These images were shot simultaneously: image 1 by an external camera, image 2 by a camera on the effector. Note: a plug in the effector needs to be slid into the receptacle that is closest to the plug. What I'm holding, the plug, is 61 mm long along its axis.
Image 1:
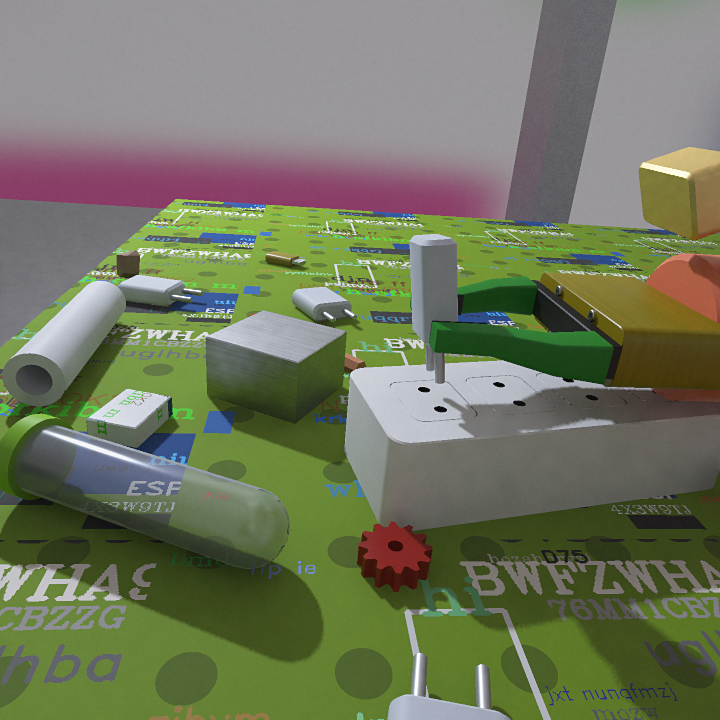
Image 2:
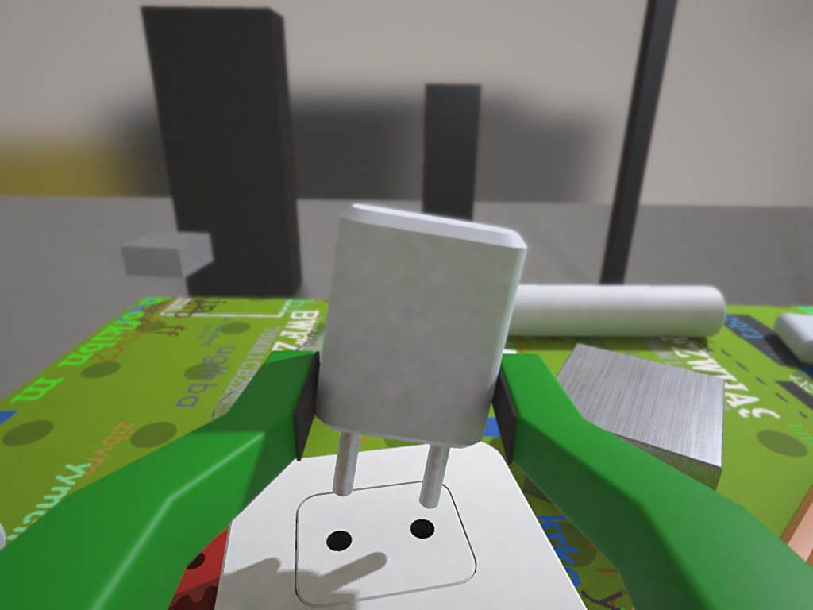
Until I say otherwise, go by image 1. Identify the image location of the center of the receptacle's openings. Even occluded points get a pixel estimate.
(432, 399)
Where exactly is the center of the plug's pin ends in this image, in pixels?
(435, 376)
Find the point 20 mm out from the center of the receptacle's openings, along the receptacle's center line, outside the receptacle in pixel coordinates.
(437, 358)
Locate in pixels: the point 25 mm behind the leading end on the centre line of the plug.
(433, 321)
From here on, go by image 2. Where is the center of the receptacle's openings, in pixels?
(381, 534)
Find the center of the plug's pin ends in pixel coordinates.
(385, 497)
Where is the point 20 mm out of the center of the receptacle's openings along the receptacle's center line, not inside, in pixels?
(380, 463)
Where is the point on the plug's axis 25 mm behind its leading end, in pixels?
(403, 393)
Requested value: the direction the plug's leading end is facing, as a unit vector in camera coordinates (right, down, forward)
[-0.16, 0.95, 0.26]
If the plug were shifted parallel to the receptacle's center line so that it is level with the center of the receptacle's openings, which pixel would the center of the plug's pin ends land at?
(385, 535)
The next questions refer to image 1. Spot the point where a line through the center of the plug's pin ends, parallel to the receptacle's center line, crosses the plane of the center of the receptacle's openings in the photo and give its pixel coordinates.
(432, 398)
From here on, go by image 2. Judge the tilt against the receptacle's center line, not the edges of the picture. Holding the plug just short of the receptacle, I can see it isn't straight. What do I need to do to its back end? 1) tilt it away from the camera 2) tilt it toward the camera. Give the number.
2
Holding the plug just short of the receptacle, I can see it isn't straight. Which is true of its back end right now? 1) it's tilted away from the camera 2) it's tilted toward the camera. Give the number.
1
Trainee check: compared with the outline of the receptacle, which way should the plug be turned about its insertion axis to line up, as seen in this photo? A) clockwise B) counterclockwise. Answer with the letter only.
B
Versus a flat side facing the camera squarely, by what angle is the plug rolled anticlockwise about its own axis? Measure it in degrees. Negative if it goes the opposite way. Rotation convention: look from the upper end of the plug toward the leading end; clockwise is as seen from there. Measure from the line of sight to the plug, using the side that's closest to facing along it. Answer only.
4
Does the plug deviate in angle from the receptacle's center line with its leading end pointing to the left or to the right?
left
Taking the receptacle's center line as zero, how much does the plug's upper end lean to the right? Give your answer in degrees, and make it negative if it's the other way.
9
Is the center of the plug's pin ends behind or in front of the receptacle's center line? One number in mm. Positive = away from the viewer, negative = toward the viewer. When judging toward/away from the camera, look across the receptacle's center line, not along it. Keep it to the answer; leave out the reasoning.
-0.3
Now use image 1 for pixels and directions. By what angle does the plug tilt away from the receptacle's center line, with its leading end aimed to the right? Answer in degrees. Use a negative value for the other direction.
9
